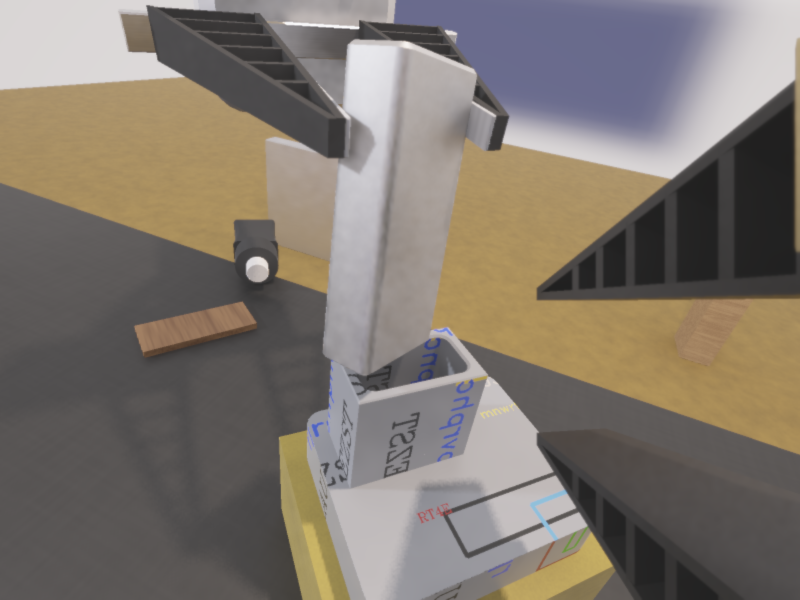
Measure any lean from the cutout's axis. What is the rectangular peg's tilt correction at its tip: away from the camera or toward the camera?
The tip needs 10.8° away from the camera.
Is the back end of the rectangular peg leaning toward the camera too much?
No
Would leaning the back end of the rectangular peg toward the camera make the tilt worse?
No
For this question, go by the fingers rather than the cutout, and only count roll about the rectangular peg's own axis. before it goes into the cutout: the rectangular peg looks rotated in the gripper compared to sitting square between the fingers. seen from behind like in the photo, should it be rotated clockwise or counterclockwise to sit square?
clockwise
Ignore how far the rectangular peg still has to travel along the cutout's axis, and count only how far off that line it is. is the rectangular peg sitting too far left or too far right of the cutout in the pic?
too far left
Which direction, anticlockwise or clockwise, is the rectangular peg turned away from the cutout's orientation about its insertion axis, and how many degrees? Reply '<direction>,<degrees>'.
anticlockwise,29.8
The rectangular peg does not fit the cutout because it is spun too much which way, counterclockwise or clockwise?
counterclockwise
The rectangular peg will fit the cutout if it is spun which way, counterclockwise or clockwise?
clockwise
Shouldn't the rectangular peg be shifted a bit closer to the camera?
No
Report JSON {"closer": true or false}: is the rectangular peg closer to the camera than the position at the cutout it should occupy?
{"closer": true}
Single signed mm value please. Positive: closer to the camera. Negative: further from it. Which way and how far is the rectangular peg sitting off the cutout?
3.8
